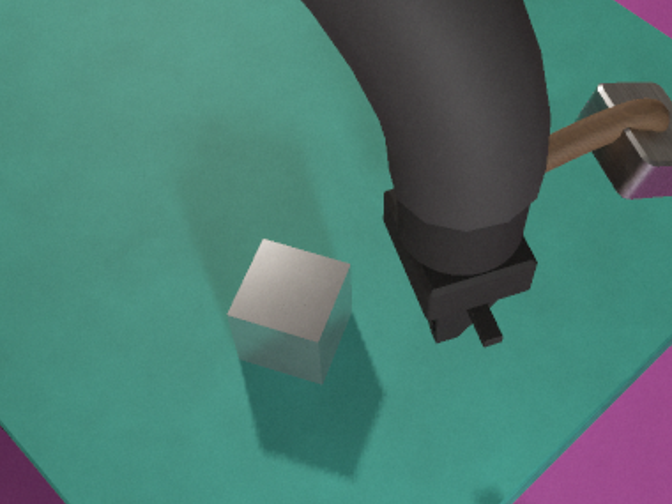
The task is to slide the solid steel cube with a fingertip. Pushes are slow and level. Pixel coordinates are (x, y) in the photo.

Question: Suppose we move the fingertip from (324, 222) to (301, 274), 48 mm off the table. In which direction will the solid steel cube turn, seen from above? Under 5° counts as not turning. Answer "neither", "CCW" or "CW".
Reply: neither
